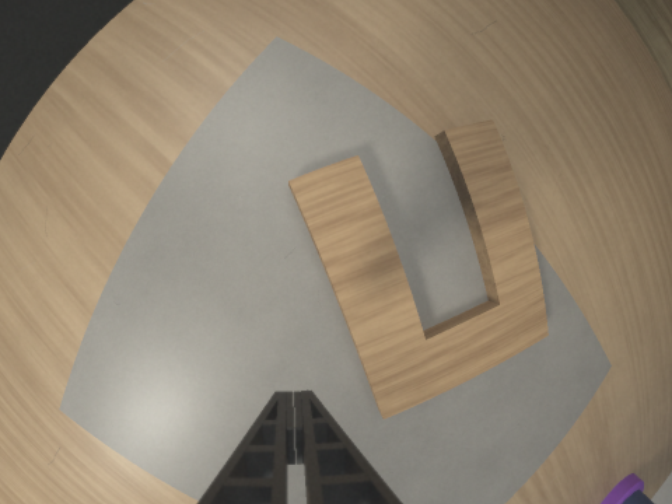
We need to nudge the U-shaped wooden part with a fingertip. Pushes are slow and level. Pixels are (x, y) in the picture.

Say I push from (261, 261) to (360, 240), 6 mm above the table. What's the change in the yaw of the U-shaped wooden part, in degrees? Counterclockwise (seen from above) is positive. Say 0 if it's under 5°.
-9
